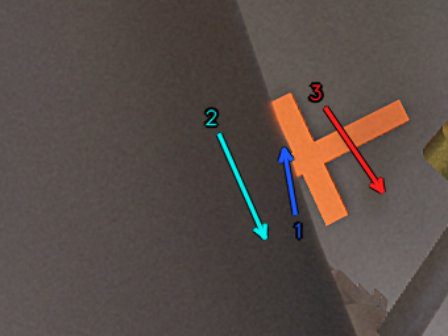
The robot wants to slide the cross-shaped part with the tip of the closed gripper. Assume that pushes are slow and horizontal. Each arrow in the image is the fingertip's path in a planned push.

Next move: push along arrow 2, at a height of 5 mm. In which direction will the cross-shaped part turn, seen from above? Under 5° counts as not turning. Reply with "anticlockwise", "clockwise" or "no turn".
anticlockwise

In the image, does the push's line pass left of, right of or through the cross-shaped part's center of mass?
Left of it

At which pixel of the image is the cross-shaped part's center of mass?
[309, 158]

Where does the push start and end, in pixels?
From [219, 134] to [264, 237]
